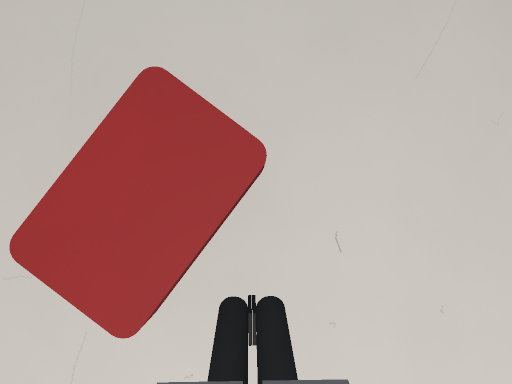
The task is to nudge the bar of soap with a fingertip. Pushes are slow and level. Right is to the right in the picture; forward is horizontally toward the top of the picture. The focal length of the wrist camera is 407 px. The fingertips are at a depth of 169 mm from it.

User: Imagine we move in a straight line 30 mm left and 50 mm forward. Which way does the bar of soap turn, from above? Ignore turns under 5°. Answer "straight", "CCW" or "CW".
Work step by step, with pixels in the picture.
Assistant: The push goes from (252, 309) to (181, 189).
In the picture, it goes mostly up.
The center of mass is at (148, 201).
The push's line passes right of the center of mass.
Pushing up, right of the center of mass, turns it counterclockwise.
Answer: CCW
